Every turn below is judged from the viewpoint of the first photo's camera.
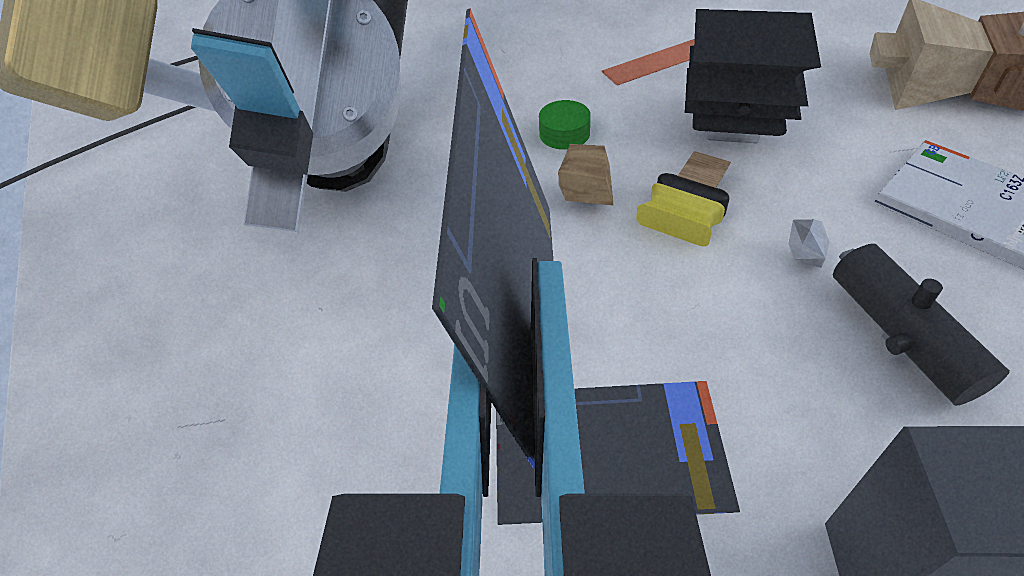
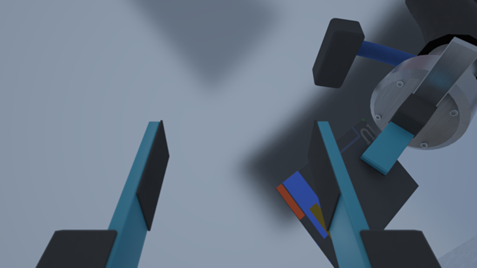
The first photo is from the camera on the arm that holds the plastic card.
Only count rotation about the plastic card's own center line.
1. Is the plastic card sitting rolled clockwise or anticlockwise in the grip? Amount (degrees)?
20° anticlockwise
